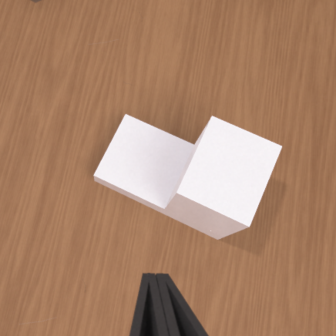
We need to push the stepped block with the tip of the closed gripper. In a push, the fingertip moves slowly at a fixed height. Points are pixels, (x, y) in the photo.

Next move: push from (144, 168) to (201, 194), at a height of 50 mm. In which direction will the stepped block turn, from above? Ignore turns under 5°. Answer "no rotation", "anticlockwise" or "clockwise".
anticlockwise

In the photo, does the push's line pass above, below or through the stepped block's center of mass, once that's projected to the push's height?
Below it

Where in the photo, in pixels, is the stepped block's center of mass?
(197, 178)

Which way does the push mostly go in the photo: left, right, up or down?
right
